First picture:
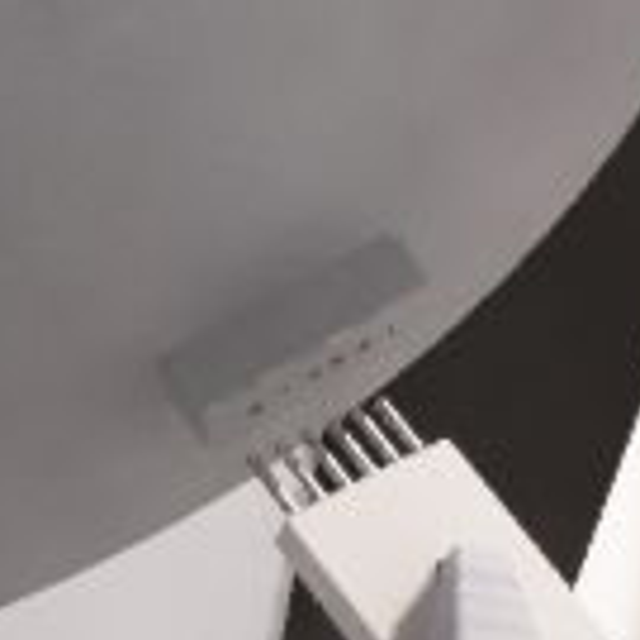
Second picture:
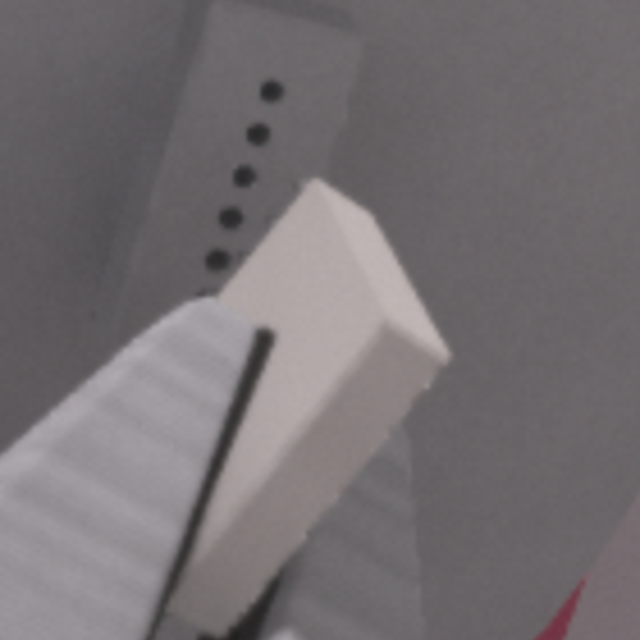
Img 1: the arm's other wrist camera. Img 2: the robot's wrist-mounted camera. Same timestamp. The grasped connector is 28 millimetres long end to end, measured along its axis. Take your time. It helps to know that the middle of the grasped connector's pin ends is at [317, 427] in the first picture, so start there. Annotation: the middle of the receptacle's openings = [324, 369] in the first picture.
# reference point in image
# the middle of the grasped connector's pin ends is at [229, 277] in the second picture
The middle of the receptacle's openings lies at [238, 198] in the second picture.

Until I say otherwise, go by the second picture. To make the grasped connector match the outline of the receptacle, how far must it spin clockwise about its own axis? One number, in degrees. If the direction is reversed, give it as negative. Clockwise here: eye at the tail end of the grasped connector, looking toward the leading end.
-21

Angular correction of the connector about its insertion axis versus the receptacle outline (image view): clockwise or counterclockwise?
counterclockwise

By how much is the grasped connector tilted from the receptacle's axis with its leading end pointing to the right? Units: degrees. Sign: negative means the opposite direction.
1

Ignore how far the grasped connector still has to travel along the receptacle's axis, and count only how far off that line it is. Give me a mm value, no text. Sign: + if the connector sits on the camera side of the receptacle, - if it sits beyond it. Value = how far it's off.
-2.5

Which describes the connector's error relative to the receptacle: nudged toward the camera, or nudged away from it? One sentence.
It's nudged away from the camera.

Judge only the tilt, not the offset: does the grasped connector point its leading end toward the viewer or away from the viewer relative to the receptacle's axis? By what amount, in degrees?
away, 2°

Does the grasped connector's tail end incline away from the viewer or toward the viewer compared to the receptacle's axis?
toward
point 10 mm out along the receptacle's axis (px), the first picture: [396, 464]
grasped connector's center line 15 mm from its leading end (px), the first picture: [431, 572]
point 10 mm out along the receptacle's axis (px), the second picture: [268, 259]
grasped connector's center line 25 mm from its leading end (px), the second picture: [294, 456]
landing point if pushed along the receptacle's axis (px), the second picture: [218, 252]
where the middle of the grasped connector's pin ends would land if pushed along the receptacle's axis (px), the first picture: [289, 389]
